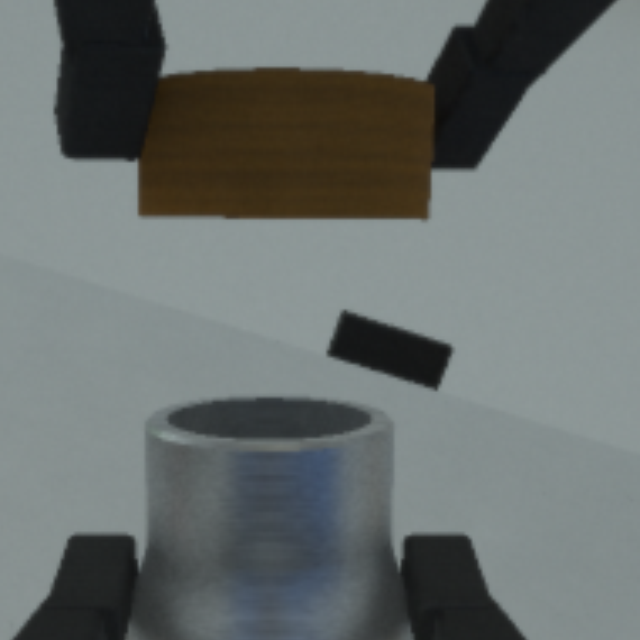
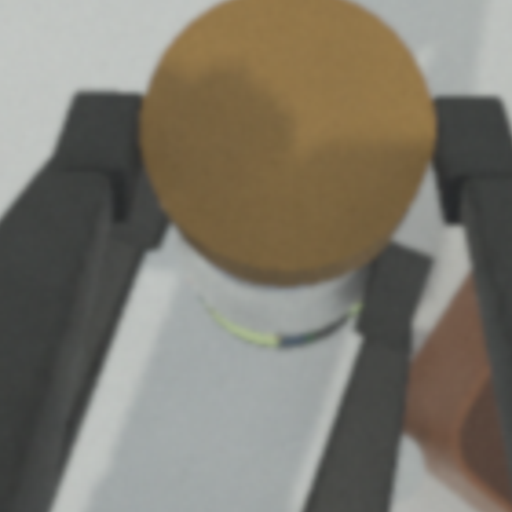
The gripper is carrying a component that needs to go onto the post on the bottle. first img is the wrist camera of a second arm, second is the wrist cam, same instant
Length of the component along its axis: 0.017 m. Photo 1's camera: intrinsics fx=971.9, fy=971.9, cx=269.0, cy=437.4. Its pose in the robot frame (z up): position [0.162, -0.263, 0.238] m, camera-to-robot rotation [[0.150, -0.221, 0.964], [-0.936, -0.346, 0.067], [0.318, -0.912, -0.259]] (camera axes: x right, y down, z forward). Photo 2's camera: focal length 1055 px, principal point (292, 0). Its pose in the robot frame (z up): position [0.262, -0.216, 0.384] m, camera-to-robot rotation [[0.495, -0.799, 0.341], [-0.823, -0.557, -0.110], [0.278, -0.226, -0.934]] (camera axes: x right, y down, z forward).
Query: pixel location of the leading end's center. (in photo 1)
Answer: (283, 218)
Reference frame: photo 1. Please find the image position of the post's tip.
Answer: (269, 416)
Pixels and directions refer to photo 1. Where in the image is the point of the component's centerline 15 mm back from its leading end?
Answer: (284, 103)
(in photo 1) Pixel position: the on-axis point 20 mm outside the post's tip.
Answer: (269, 277)
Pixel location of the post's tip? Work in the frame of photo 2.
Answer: (279, 185)
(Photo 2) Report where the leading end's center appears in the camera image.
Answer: (287, 152)
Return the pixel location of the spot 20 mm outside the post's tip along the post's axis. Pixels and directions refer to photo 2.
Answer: (278, 156)
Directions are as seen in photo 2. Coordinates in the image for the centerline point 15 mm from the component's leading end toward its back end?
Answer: (287, 123)
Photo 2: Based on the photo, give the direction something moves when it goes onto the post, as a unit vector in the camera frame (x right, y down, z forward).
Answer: [0.00, 0.39, 0.92]
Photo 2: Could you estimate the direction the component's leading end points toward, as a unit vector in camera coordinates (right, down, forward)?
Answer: [-0.01, 0.39, 0.92]
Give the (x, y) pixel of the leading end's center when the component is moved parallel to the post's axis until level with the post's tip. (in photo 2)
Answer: (288, 194)
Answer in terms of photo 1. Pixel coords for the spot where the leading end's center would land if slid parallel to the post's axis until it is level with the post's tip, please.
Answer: (283, 418)
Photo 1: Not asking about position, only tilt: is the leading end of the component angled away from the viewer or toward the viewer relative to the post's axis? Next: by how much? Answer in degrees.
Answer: Toward, 0.2°
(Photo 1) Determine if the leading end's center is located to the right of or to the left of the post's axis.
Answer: Right
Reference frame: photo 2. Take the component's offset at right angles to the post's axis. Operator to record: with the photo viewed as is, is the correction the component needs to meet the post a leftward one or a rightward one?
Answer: Leftward
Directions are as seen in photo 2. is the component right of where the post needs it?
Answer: yes
